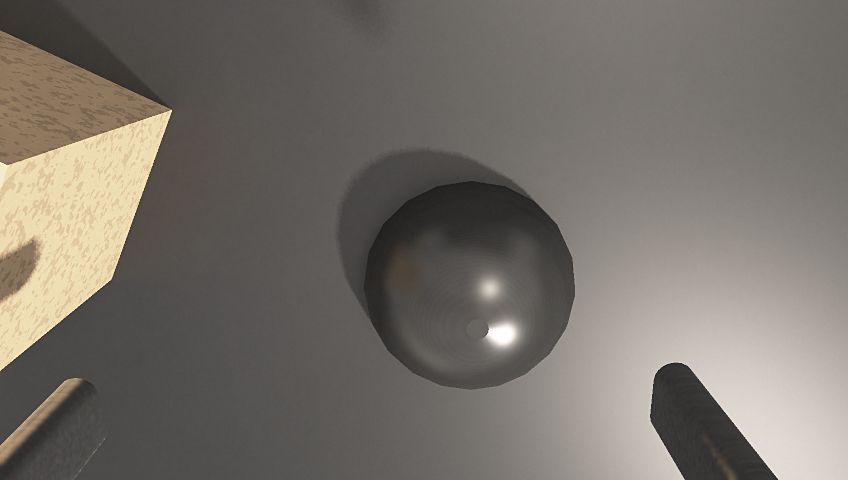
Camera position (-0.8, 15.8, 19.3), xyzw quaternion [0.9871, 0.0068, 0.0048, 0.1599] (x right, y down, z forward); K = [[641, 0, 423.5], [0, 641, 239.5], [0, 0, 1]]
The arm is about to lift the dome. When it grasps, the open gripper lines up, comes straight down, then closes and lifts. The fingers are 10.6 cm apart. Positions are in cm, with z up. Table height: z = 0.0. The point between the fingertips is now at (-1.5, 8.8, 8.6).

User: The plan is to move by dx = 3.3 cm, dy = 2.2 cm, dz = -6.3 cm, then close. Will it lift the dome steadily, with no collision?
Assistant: No
